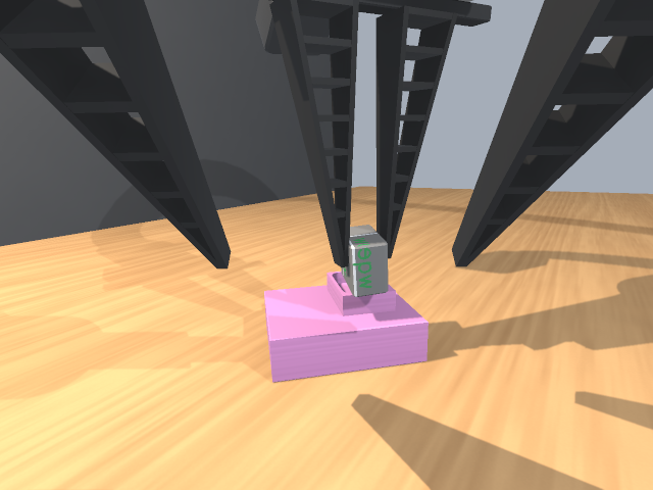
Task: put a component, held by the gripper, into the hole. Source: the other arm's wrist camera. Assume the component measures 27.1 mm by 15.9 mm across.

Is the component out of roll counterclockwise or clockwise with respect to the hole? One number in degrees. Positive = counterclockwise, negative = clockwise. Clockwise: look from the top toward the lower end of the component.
-2.1
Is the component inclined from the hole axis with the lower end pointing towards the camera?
no
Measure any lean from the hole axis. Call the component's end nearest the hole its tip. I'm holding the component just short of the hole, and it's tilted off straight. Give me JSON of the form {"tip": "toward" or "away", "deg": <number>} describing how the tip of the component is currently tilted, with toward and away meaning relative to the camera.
{"tip": "away", "deg": 7.9}
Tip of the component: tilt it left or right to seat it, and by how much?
Left by 2.0°
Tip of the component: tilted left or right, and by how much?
Right by 2.0°
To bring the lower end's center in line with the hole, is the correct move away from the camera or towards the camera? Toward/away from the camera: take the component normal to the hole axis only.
away
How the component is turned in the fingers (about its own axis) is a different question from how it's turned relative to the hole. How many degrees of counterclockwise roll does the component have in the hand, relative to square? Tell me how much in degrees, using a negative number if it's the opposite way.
-16.4
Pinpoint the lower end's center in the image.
(363, 282)
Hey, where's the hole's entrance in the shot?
(358, 280)
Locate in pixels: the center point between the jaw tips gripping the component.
(363, 260)
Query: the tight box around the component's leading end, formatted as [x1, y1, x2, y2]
[342, 268, 387, 297]
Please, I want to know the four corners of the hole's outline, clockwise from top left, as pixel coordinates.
(330, 273), (369, 269), (391, 289), (345, 294)
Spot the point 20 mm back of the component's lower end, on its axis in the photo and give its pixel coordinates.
(361, 241)
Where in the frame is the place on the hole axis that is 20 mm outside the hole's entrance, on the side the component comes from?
(358, 242)
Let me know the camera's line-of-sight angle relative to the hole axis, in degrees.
71.1 deg
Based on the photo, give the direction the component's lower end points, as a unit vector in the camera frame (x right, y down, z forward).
[0.07, 0.93, 0.36]
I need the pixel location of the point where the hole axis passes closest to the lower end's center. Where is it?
(358, 271)
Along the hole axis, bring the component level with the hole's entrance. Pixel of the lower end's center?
(363, 291)
